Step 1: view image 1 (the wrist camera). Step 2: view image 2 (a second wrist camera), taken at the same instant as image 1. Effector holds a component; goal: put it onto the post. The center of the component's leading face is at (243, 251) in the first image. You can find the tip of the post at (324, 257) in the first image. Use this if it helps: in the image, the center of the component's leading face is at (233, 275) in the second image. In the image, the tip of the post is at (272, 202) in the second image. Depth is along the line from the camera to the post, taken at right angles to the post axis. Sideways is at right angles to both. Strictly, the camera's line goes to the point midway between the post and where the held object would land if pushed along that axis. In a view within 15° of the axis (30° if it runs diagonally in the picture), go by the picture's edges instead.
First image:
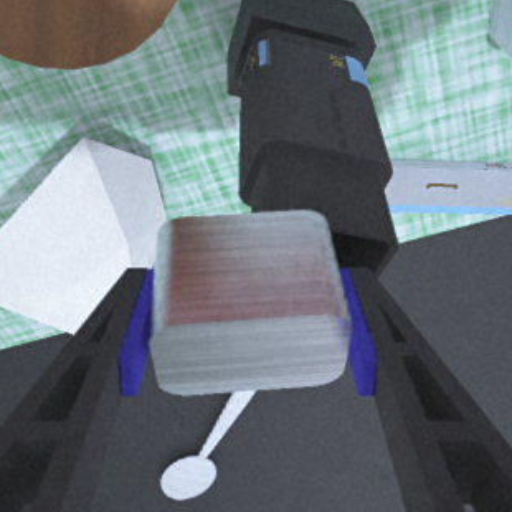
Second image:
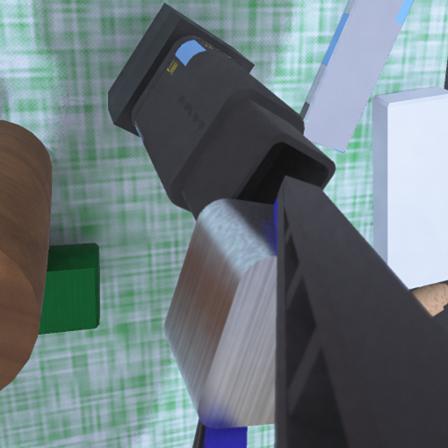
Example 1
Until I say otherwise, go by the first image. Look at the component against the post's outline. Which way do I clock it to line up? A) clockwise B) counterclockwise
A
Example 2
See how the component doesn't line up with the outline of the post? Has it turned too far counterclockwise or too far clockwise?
counterclockwise
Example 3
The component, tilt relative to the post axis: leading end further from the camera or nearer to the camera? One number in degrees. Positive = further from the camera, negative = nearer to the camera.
-1.4
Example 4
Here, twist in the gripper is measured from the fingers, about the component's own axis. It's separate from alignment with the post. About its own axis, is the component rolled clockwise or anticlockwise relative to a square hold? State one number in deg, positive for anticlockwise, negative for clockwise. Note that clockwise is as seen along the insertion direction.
0.0
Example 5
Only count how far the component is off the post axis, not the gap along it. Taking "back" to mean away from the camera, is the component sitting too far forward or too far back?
too far forward
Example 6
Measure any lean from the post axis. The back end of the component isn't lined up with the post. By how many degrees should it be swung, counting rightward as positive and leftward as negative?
-4.2°
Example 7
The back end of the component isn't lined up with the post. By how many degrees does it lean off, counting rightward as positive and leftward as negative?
+4.2°
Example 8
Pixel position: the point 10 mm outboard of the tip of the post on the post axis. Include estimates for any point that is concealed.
(330, 304)
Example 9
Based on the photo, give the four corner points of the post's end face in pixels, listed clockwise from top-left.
(273, 216), (403, 241), (368, 292), (248, 271)
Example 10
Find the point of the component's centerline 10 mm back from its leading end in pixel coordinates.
(247, 300)
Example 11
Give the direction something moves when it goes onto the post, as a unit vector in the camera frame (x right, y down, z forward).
[0.00, -0.61, 0.79]
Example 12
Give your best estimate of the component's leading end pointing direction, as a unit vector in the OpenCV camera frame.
[-0.07, -0.62, 0.78]
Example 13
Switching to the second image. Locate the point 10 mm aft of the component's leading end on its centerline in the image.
(254, 307)
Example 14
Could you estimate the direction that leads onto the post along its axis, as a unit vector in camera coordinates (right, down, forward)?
[-0.37, -0.36, 0.86]
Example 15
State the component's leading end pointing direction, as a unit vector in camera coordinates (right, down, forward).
[-0.41, -0.30, 0.86]
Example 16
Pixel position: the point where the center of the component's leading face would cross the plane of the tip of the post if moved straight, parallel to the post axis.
(230, 270)
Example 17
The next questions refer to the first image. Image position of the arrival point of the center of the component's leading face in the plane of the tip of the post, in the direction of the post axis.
(243, 245)
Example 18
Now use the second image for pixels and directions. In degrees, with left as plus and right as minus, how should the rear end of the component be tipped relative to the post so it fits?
+3.8°
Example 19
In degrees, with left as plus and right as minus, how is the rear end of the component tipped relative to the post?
-3.8°
